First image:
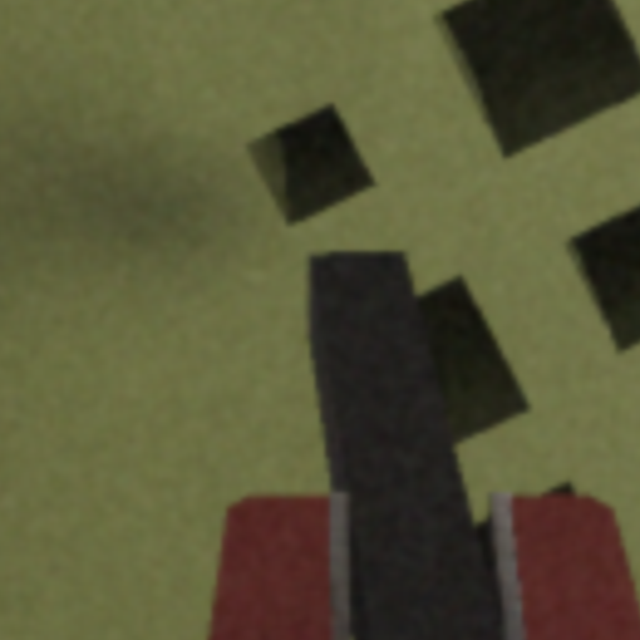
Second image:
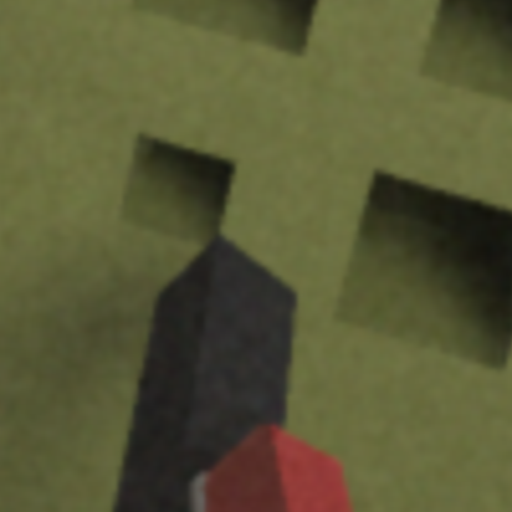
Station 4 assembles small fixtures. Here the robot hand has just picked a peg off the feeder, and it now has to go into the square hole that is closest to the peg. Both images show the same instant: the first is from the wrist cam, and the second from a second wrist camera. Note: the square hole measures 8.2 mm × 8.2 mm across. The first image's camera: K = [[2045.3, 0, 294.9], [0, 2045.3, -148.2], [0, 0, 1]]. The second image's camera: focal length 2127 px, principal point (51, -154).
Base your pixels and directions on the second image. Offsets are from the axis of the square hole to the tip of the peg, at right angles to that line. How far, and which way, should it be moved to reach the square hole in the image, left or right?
6.3 mm left

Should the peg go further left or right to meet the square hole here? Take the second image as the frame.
left

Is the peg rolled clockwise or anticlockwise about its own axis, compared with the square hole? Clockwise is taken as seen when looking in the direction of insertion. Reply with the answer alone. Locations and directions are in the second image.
Clockwise

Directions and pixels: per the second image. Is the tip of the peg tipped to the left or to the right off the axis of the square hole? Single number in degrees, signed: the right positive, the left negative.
-6

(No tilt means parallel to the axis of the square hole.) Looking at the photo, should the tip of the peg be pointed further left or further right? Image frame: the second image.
It should be pointed further right.
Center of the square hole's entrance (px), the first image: (310, 165)
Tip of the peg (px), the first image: (355, 291)
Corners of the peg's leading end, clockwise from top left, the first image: (308, 250), (404, 247), (402, 332), (307, 335)
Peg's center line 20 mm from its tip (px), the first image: (385, 440)
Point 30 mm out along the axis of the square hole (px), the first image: (326, 324)
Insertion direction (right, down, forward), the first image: [-0.03, -0.21, 0.98]
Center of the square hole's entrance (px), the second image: (176, 191)
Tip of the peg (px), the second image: (227, 291)
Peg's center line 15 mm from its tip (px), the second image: (209, 409)
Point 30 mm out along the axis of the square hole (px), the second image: (88, 397)
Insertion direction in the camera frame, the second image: [0.25, -0.31, 0.92]
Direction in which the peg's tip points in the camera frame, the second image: [0.16, -0.34, 0.93]
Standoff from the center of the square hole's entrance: 12.4 mm
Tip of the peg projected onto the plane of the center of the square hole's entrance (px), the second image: (254, 213)
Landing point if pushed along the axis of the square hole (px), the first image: (347, 228)

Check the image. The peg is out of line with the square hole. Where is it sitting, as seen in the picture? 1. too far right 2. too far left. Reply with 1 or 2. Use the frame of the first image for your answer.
1

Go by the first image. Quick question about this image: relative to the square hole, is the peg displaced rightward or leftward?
It's displaced rightward.
